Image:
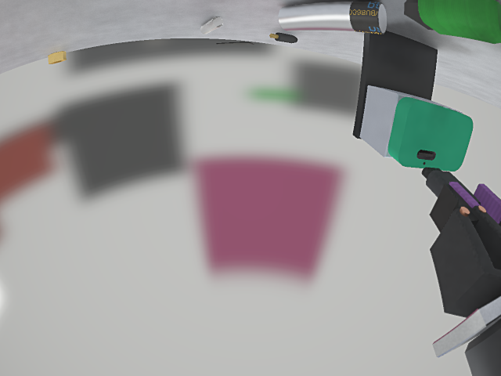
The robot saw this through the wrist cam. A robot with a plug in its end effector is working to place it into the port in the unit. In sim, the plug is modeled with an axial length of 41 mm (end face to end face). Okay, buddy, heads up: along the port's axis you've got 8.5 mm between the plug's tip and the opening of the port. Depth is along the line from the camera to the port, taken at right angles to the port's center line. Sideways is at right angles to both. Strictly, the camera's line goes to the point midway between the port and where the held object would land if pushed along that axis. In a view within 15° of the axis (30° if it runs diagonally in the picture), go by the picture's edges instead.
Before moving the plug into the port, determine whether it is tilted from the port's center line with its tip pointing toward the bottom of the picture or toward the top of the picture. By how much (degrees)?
3 deg up

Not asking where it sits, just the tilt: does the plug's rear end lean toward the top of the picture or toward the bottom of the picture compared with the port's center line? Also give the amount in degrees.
3 deg down

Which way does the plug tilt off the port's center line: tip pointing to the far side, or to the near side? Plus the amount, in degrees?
2 deg to the near side

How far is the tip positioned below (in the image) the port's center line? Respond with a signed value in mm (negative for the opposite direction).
7

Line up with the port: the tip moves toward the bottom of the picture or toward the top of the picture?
up

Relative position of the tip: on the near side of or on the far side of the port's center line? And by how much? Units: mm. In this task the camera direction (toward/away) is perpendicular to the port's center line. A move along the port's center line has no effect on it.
3 mm to the far side
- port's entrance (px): (426, 155)
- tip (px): (430, 171)
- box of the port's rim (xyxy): [416, 149, 435, 160]
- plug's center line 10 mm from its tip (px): (439, 179)
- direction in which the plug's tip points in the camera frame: [0.01, -0.56, 0.83]
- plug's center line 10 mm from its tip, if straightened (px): (439, 178)
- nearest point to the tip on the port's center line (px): (433, 160)
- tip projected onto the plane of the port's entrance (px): (424, 165)
